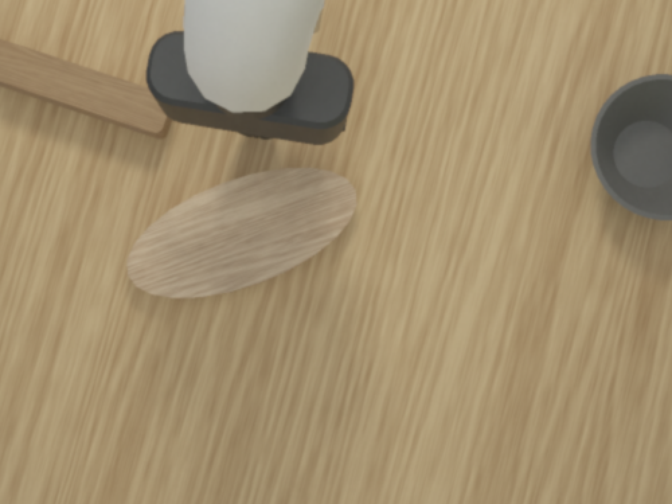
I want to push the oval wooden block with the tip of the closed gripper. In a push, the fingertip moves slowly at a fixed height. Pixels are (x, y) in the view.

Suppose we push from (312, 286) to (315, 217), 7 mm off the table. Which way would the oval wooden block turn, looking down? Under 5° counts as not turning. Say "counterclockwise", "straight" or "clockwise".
counterclockwise
